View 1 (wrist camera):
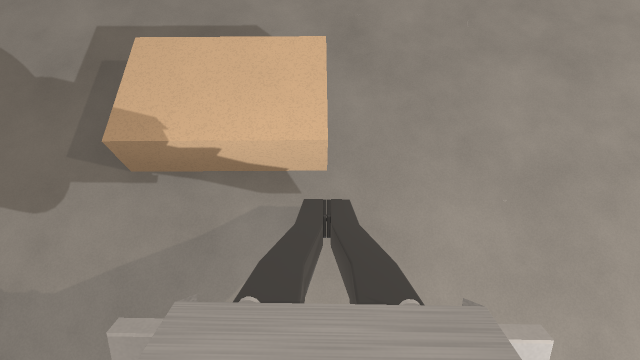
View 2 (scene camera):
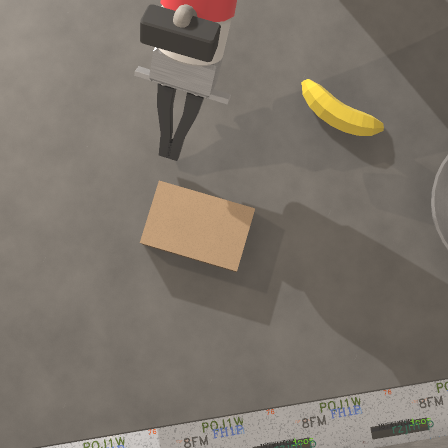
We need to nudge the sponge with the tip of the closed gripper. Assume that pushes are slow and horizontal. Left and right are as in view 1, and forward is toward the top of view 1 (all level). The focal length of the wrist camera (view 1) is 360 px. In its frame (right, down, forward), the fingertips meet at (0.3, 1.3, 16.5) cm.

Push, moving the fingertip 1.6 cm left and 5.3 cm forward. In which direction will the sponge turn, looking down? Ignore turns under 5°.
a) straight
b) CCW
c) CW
b

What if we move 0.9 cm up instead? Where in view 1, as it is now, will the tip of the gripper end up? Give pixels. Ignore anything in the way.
(326, 201)

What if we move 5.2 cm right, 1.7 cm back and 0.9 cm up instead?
(452, 239)

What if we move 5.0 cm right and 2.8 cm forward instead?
(427, 156)
